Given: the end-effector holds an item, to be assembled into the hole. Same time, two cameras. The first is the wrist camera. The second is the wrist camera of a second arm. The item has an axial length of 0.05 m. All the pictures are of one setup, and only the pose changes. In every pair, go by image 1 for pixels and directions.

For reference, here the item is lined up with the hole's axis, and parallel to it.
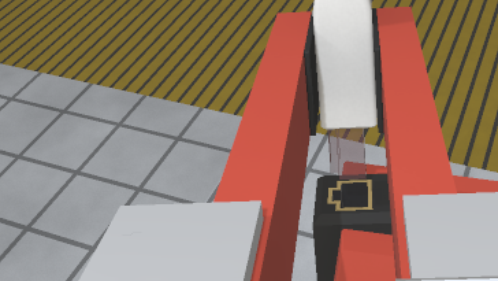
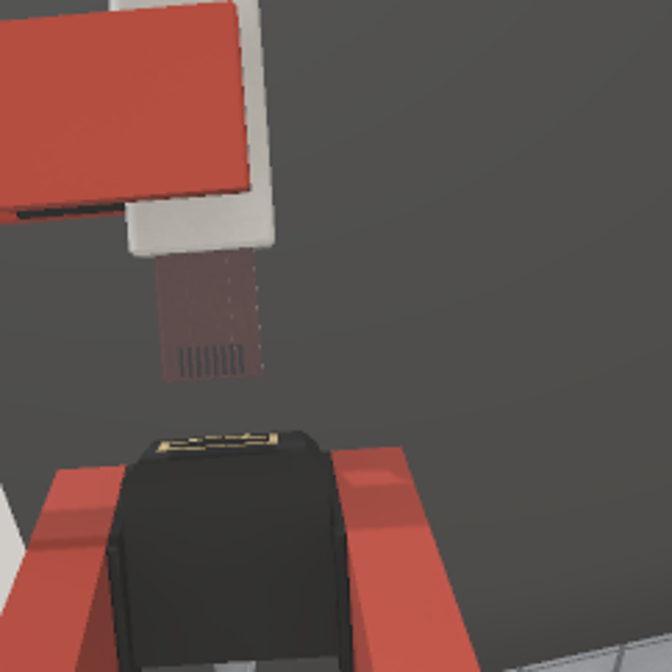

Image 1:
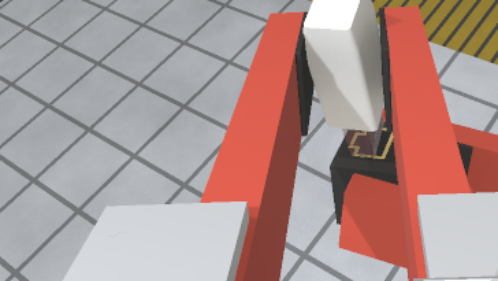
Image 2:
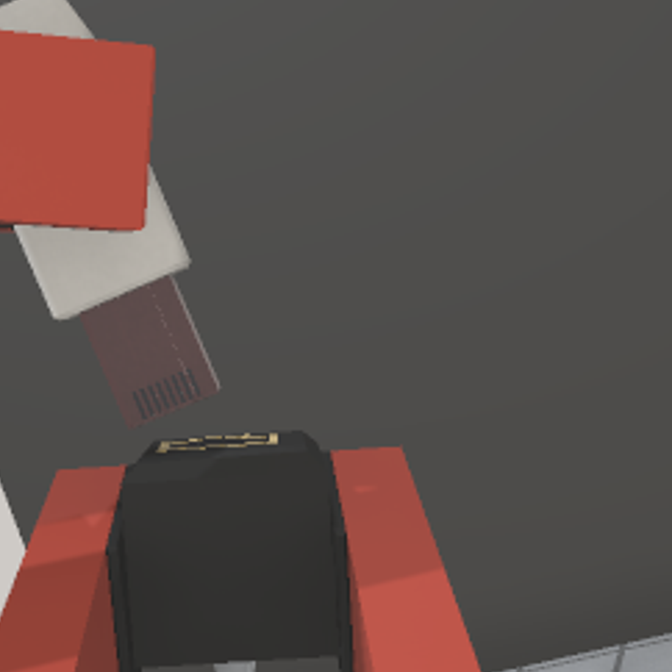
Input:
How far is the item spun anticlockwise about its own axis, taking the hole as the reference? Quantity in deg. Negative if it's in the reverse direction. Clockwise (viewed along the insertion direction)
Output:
0

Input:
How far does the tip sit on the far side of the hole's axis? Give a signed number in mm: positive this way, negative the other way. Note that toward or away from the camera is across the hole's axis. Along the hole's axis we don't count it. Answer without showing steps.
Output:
-4.5

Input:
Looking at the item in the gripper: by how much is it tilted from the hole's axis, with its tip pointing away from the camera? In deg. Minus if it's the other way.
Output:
18

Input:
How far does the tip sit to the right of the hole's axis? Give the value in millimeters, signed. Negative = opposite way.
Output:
-1.8

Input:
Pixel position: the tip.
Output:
[368, 139]

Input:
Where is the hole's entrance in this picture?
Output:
[374, 142]
